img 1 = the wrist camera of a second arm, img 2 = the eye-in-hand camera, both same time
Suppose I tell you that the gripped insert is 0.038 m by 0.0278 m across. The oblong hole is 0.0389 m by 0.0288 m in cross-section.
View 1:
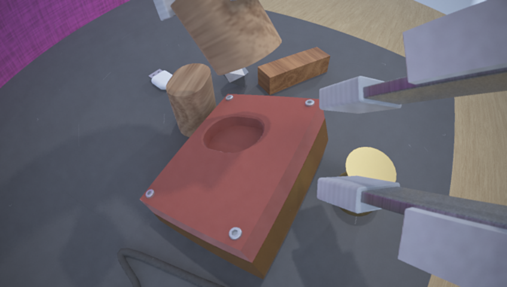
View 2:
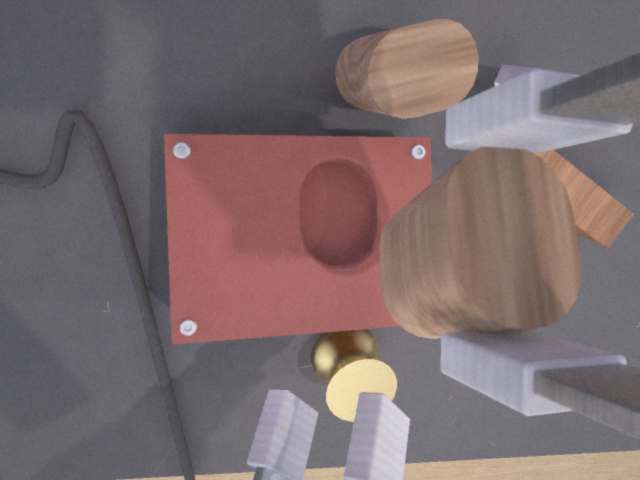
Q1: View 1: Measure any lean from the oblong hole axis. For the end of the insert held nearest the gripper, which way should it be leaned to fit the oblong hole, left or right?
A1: right

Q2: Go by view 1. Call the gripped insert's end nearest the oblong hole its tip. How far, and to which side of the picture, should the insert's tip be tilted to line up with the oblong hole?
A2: 10.7° to the left

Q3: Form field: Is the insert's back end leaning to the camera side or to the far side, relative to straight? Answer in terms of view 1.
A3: The back end leans 10.2° to the far side.

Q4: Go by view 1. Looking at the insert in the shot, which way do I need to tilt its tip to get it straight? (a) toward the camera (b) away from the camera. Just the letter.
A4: b

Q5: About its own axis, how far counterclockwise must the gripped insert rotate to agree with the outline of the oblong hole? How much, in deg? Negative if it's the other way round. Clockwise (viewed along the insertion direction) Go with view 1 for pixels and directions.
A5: 3.1

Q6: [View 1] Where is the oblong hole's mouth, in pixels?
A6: [231, 131]

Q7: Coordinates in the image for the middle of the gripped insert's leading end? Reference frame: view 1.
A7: [247, 56]

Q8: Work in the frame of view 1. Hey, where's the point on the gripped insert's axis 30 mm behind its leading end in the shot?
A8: [214, 4]

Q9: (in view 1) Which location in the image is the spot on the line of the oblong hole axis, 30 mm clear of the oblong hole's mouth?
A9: [211, 89]

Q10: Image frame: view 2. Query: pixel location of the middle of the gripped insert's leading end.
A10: [427, 269]

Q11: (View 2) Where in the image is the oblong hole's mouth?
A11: [339, 212]

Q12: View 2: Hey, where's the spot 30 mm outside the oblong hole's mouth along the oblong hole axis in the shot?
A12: [366, 207]

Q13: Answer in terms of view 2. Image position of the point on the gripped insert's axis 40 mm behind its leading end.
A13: [511, 233]

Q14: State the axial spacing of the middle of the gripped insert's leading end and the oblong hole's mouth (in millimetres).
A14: 39.8 mm

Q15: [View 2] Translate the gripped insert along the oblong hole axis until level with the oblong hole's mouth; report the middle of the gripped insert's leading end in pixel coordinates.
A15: [379, 261]

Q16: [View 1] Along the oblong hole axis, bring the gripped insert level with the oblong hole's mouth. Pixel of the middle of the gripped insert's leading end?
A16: [269, 118]

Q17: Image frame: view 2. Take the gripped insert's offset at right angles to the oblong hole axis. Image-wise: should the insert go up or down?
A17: Up

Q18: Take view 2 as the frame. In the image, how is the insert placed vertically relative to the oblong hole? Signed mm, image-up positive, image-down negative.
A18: -17.3 mm

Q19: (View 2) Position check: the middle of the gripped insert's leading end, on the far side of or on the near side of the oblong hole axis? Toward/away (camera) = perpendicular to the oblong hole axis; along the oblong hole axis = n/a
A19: far side

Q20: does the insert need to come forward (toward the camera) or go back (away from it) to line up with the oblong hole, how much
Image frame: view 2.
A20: forward, 15.4 mm
